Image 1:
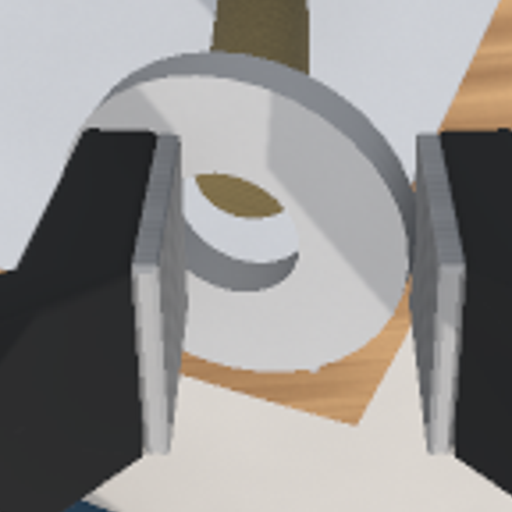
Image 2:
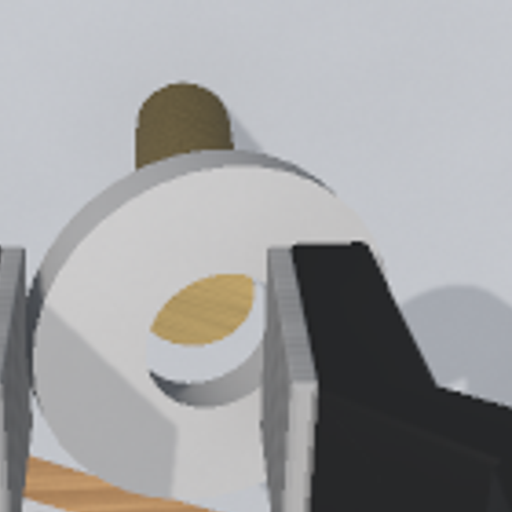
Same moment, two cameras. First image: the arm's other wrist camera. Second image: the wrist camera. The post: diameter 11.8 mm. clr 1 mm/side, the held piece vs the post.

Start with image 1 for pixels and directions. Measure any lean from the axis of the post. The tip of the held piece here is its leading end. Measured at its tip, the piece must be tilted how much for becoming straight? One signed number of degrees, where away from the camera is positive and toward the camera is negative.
+6°
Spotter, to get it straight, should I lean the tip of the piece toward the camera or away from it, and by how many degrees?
Away from the camera, 6°
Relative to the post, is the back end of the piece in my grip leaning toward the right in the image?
No
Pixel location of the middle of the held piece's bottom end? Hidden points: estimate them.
[245, 205]
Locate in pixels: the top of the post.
[252, 168]
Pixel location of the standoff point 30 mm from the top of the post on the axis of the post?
[240, 349]
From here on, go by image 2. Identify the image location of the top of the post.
[193, 295]
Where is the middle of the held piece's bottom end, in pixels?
[201, 319]
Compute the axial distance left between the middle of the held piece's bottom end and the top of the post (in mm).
5.9
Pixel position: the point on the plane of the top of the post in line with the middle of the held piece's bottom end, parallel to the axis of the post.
[199, 288]
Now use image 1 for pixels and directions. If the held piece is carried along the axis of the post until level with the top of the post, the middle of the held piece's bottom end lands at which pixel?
[247, 175]
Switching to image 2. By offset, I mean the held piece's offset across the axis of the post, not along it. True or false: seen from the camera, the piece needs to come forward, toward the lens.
False
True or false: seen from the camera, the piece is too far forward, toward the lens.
True
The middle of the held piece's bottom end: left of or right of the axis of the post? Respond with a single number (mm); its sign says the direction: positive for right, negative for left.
+0.6
